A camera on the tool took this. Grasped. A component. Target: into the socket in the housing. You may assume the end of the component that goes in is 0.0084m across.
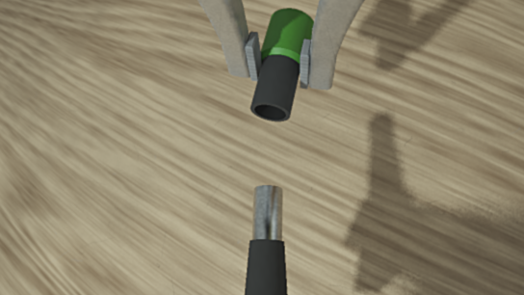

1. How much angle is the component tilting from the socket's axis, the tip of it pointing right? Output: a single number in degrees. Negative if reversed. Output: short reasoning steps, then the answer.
Tip at (268, 188)
20 mm back along its center line: (266, 259)
If it were straight, that would be at (254, 257)
The difference has a component of 12.4 px right
At about 3.65 px/mm, that's 12.4 / 3.65 = 3.4 mm
Its rear end leans asin(3.4 / 20) = 10° that way, so its tip points left
So: -10
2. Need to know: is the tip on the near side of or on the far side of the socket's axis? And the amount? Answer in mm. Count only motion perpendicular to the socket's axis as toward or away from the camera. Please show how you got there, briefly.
Tip at (268, 188), socket at (270, 112)
Gap along the axis ≈ 19.6 mm
Pushed straight in, it lands at (282, 126)
Its miss has a component of 11.1 px to the far side
Scale that way ≈ 1.4 px/mm
Offset = 11.1 / 1.4 = 7.9 mm
So: Far side, 7.9 mm
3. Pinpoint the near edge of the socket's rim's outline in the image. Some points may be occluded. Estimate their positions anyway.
(271, 105)
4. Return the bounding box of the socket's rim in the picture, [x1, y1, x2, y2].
[254, 104, 285, 119]
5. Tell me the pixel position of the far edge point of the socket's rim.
(268, 119)
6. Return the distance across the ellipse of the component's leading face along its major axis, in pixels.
28 px
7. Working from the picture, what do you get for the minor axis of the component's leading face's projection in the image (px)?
7 px
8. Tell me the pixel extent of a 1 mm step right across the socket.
3.5
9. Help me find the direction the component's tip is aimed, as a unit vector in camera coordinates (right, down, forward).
[0.00, -0.94, 0.34]
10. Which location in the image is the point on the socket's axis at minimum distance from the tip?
(254, 178)
